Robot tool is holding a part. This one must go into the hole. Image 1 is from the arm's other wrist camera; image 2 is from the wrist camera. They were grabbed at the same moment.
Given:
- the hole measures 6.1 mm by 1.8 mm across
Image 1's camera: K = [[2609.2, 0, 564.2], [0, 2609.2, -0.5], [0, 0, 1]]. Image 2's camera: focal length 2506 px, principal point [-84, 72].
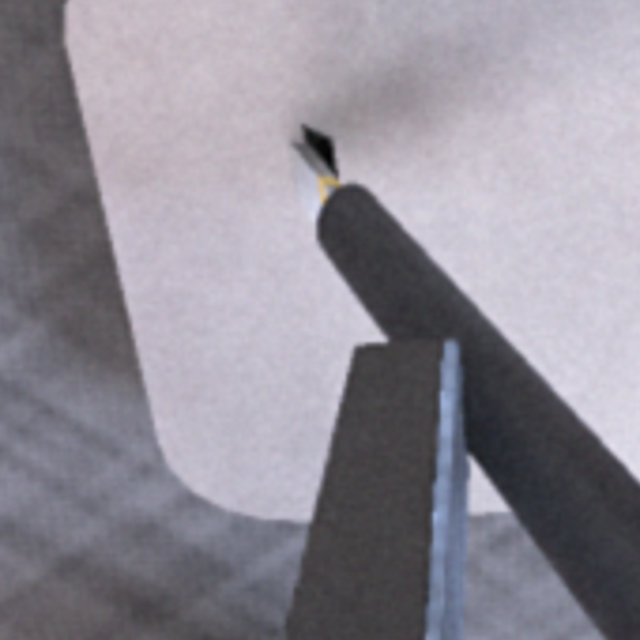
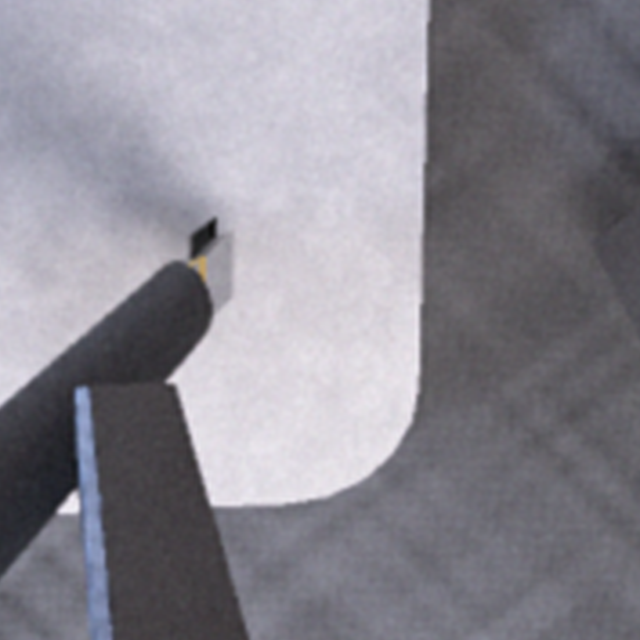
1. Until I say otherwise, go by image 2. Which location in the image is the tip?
[224, 261]
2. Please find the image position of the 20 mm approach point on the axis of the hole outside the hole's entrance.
[237, 417]
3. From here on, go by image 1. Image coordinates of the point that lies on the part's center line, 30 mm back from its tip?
[552, 471]
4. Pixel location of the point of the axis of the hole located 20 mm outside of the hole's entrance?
[299, 402]
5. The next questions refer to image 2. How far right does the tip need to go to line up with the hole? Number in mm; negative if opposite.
-1.3
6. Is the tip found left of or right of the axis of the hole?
right
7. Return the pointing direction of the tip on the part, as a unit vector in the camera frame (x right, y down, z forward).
[0.52, -0.37, 0.77]
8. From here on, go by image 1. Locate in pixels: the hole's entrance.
[321, 159]
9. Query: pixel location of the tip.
[300, 165]
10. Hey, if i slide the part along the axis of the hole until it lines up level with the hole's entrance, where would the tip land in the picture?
[300, 160]
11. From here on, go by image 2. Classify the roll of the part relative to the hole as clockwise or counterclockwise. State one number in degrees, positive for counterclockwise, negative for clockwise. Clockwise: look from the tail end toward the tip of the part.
0
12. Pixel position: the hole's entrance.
[203, 258]
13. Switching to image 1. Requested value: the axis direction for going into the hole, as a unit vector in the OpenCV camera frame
[-0.01, -0.63, 0.77]
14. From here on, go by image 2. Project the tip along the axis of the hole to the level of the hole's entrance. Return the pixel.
[223, 257]
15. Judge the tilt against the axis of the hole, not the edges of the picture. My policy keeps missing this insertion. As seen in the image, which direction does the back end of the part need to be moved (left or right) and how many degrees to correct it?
Right, 31 degrees
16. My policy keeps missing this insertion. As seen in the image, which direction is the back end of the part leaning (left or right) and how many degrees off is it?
Left, 31 degrees
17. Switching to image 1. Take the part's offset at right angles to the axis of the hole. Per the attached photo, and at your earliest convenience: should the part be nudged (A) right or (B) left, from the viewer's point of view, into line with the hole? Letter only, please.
A
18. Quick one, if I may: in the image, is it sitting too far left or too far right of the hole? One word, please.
left
